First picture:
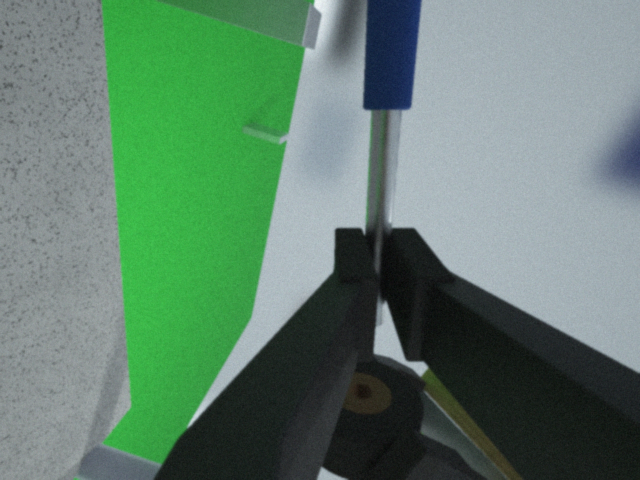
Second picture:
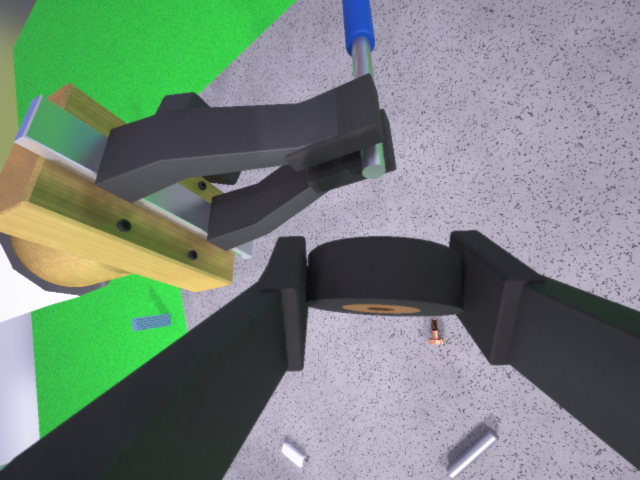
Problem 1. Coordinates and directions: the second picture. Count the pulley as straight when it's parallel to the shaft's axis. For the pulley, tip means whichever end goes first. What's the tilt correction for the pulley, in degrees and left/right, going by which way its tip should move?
7° left

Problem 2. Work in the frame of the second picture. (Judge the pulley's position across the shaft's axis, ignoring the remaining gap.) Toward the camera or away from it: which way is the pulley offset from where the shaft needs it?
Away

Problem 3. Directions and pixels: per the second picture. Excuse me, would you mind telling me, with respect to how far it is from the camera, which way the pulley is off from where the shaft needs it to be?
Too far from the camera

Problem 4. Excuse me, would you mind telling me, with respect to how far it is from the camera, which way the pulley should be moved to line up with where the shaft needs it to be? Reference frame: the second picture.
Nearer the camera

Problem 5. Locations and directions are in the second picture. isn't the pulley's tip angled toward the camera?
yes

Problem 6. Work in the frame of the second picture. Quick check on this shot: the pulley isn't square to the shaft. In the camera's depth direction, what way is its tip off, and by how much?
Toward the camera, 6°

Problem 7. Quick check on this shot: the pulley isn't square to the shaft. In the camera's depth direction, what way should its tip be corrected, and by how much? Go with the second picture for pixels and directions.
Away from the camera, 6°
